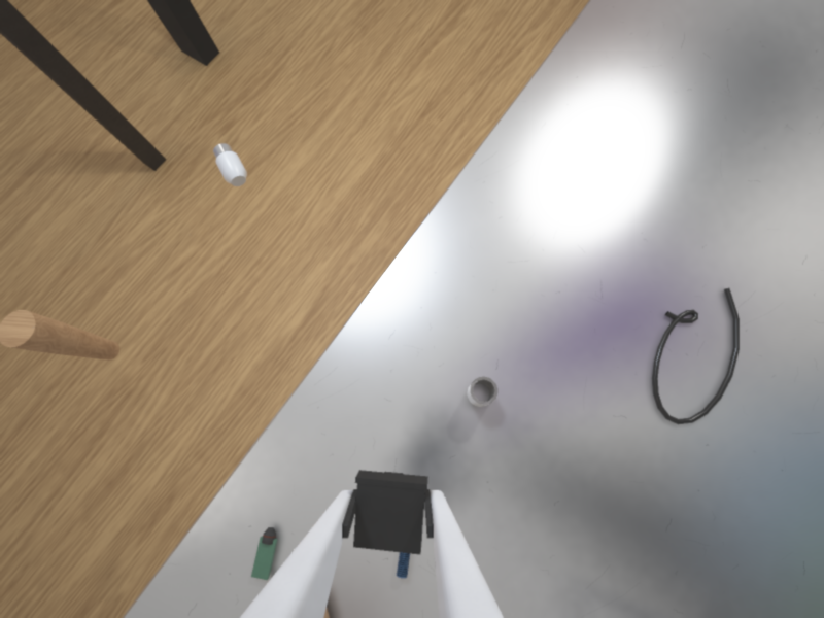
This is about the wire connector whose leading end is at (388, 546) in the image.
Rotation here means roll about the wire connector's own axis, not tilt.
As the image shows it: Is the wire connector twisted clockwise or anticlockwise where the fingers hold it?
Clockwise

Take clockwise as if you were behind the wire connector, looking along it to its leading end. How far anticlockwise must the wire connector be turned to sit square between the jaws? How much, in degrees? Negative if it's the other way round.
5

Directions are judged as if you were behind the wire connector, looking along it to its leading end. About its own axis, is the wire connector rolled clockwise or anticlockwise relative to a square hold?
Clockwise

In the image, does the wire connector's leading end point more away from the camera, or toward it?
Away

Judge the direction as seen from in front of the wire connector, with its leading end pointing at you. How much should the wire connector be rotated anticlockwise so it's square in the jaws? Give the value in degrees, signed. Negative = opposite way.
-5
